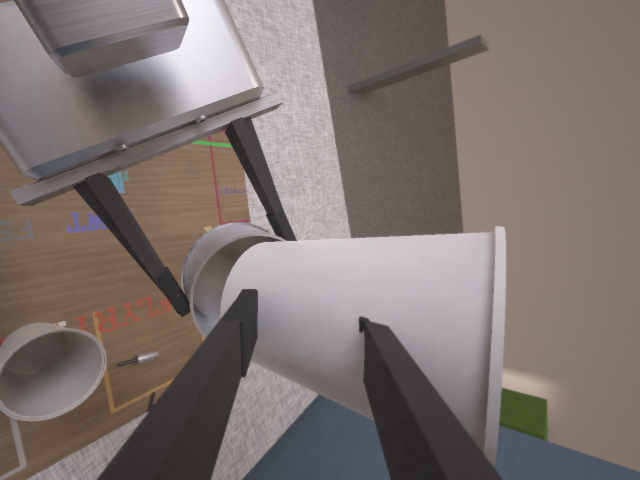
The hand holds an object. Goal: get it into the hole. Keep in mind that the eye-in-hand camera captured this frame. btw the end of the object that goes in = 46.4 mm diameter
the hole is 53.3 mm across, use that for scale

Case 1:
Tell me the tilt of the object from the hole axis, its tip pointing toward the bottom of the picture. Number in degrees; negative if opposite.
+1
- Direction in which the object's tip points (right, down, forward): [-0.86, -0.05, 0.50]
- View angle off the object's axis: 53°

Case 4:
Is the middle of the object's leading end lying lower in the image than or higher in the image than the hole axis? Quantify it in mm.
Higher, 2 mm
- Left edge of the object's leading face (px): [220, 318]

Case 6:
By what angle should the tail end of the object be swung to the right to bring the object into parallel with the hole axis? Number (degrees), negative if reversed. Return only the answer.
-34
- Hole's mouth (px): [256, 294]
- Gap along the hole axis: 13 mm
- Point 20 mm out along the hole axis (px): [270, 309]
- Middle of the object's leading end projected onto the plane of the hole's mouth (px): [255, 289]
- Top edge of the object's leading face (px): [261, 242]
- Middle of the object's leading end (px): [263, 298]
